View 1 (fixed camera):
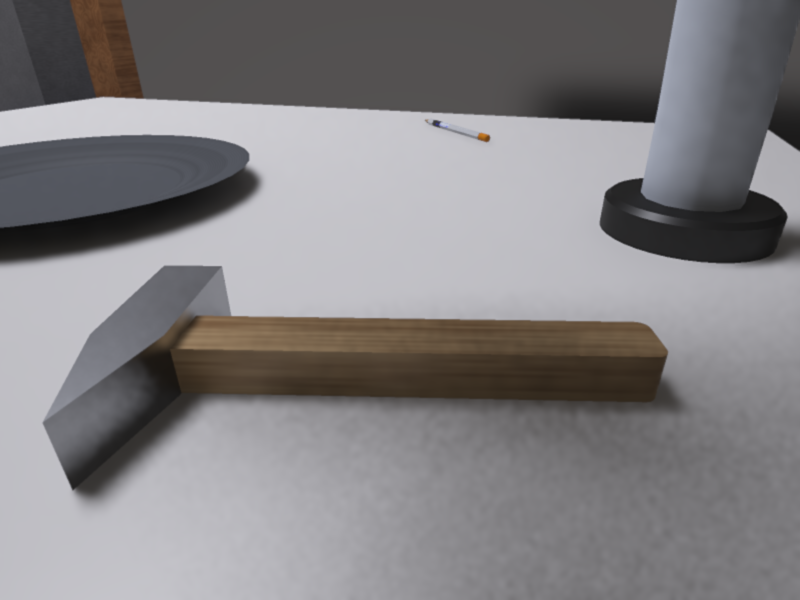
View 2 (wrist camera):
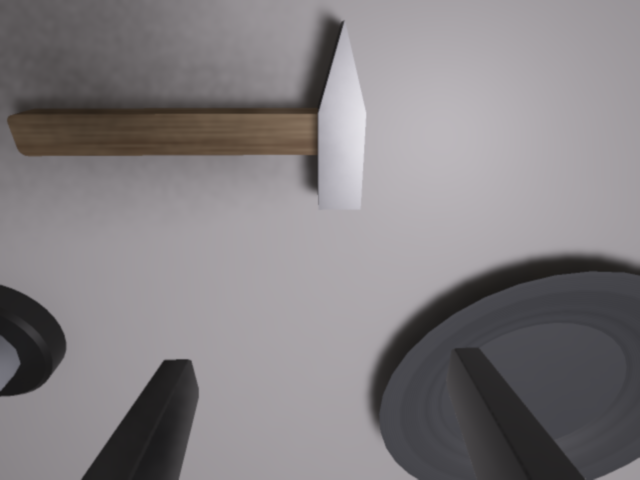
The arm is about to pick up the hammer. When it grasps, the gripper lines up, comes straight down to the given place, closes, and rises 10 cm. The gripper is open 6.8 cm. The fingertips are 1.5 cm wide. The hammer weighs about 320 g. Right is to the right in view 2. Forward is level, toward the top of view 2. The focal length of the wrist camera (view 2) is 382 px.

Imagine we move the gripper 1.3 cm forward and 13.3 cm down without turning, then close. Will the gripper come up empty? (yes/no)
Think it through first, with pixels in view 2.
Open fingertips: (255, 170) and (376, 166)
Their height above the table: 0.7 cm
Way in: clear.
The fingers overlap it by 1.6 cm from their tips.
Width at the pads: 2.4 cm
Once gripped, the pads press on it head-on.
Weight: about 320 g
Center of mass: (322, 137), 2.0 cm horizontally from the middle of where it's gripped
The pads can hold that.
Answer: no
